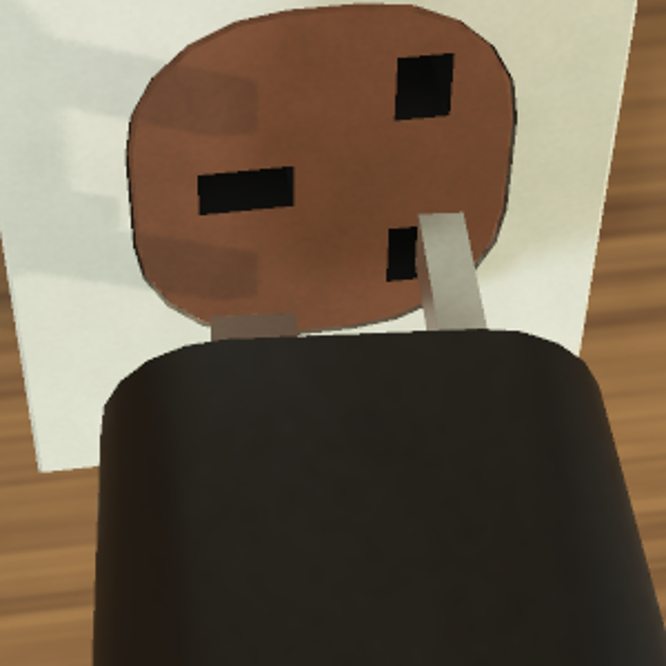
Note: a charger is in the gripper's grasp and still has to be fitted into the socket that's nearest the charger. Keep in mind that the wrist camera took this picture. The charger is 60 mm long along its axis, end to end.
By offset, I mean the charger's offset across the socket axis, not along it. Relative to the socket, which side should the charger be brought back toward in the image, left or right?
Right

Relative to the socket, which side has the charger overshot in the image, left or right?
Left

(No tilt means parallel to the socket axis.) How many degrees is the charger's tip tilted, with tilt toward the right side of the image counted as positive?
4.7°

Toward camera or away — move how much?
7.2 mm toward the camera.

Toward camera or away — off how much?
7.2 mm away from the camera.
